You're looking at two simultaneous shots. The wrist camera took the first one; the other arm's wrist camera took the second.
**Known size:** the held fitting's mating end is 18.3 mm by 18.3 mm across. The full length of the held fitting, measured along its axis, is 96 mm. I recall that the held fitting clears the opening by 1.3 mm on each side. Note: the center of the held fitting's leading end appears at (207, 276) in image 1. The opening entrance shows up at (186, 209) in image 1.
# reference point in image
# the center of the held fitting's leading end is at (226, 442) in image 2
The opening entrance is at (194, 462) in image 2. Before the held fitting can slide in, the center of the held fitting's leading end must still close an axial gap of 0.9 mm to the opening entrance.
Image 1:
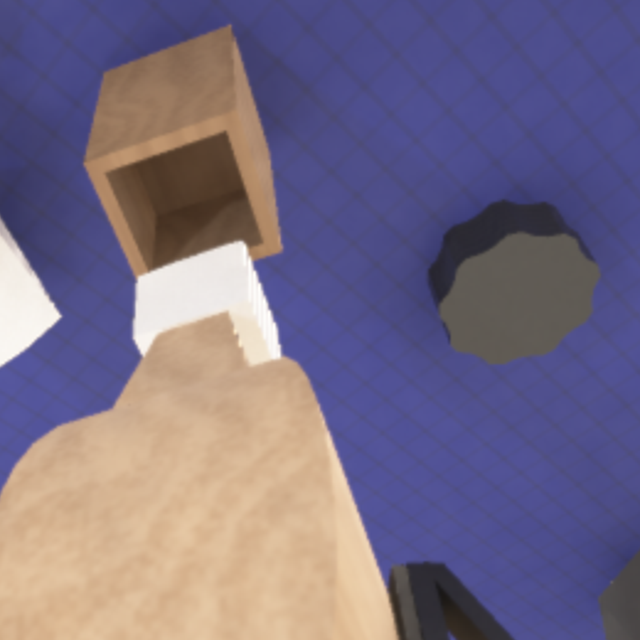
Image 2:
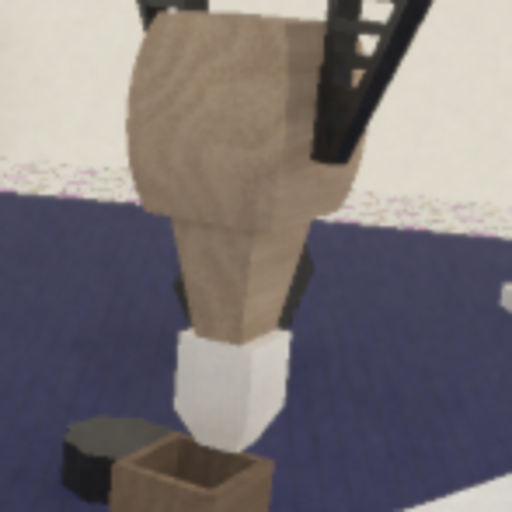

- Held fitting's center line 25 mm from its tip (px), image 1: (211, 360)
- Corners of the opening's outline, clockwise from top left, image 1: (104, 172), (226, 130), (264, 243), (151, 278)
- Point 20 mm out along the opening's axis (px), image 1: (184, 271)
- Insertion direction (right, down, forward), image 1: [0.00, -0.69, 0.73]
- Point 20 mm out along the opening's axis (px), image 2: (202, 376)
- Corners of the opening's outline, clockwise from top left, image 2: (128, 463), (179, 437), (258, 461), (211, 490)
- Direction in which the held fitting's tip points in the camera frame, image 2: [-0.07, 0.97, 0.24]
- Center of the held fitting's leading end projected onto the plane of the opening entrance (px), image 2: (226, 446)
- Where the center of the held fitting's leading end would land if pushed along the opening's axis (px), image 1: (207, 274)
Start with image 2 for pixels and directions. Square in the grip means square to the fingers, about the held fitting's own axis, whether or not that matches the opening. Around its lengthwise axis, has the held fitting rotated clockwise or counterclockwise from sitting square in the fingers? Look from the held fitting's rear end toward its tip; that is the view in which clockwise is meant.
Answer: Counterclockwise
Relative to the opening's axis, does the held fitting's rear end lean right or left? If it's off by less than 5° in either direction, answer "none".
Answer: none
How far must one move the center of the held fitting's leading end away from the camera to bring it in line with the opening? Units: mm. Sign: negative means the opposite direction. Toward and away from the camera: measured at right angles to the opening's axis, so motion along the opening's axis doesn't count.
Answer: -11
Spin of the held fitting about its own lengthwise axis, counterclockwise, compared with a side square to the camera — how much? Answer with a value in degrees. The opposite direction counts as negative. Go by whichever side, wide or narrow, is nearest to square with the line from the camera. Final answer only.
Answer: -27
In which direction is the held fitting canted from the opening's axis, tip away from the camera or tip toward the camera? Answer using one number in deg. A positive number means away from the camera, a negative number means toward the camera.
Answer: 0
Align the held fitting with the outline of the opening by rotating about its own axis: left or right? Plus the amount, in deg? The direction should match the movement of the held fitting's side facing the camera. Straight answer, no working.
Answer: Left, 1°
